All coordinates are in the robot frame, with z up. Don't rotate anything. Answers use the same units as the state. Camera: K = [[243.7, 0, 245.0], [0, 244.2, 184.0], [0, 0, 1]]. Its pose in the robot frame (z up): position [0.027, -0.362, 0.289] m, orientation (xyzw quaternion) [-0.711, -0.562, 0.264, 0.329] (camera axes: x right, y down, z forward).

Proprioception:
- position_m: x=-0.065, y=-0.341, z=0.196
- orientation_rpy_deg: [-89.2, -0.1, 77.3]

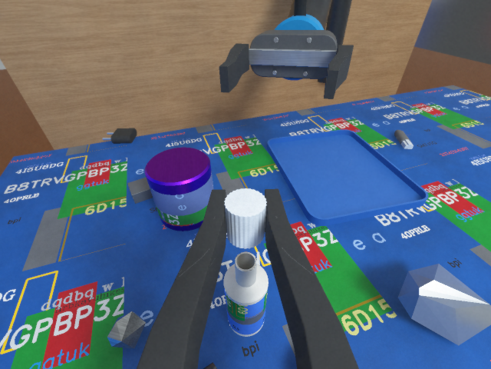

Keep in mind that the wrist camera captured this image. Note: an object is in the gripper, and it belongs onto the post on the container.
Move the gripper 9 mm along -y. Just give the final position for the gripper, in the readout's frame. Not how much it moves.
x=-0.065, y=-0.350, z=0.196
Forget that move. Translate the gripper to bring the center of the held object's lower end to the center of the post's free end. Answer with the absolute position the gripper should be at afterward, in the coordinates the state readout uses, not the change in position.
x=-0.065, y=-0.341, z=0.170
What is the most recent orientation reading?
[-89.2, -0.1, 77.3]
